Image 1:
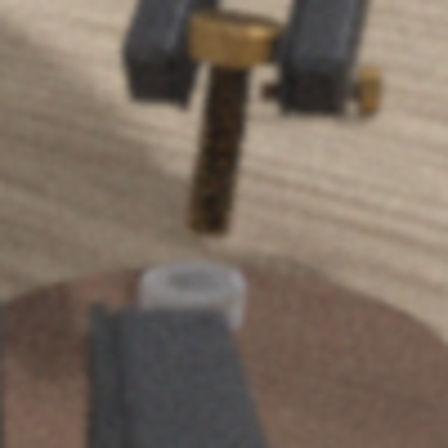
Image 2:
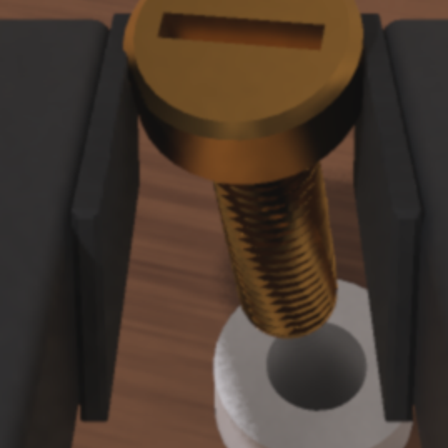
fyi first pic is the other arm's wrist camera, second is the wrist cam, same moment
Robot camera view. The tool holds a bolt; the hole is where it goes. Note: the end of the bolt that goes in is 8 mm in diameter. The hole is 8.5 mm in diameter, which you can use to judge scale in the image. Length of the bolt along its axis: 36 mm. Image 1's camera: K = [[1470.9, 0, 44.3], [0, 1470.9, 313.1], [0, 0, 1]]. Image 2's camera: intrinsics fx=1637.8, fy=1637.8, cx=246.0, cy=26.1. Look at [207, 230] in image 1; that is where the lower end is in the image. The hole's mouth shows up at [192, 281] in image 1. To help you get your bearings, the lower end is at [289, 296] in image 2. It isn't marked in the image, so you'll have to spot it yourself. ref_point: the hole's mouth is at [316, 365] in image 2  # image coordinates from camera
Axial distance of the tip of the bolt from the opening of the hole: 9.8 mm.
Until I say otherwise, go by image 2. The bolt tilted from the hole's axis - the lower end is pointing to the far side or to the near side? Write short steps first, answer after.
Lower end at [289, 296]
30 mm back along its center line: [250, 81]
If it were straight, that would be at [298, 56]
The difference has a component of 26.0 px to the near side
At about 11.83 px/mm, that's 26.0 / 11.83 = 2.2 mm
Its upper end leans asin(2.2 / 30) = 4° that way, so its lower end points to the far side
Answer: far side

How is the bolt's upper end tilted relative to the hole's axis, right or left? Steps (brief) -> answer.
Lower end at [289, 296]
30 mm back along its center line: [250, 81]
If it were straight, that would be at [298, 56]
The difference has a component of 46.4 px left
At about 15.25 px/mm, that's 46.4 / 15.25 = 3.0 mm
Its upper end leans asin(3.0 / 30) = 6° that way, so its lower end points right
Answer: left

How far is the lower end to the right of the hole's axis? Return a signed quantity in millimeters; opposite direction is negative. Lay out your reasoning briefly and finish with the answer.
Lower end at [289, 296], hole at [316, 365]
Gap along the axis ≈ 9.8 mm
Pushed straight in, it lands at [287, 357]
Its miss has a component of 29.7 px left
Scale that way ≈ 11.89 px/mm
Offset = 29.7 / 11.89 = 2.5 mm
Answer: -2.5

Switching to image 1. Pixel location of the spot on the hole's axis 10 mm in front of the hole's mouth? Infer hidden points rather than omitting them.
[193, 226]

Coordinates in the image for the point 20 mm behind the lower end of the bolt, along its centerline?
[224, 114]

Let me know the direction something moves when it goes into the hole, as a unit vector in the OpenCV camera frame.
[0.03, 0.91, 0.42]

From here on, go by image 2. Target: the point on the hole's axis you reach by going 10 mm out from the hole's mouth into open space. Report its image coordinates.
[320, 302]

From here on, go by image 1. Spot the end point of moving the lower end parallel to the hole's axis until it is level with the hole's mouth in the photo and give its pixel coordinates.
[205, 284]
